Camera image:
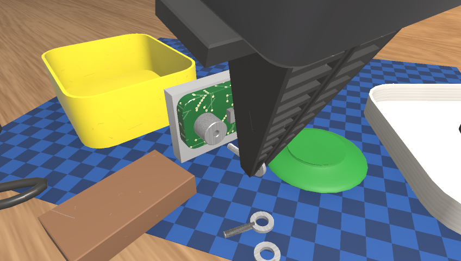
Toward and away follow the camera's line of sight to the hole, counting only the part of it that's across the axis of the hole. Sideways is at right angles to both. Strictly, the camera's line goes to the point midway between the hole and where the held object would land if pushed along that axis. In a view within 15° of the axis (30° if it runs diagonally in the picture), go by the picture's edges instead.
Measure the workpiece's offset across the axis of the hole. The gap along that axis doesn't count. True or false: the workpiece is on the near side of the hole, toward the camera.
False

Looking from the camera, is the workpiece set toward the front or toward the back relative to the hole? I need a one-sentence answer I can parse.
It is set toward the back.

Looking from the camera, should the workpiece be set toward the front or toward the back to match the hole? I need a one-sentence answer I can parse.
It should be set toward the front.

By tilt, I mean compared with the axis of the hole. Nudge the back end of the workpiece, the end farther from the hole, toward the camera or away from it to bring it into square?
Toward the camera

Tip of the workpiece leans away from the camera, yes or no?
No
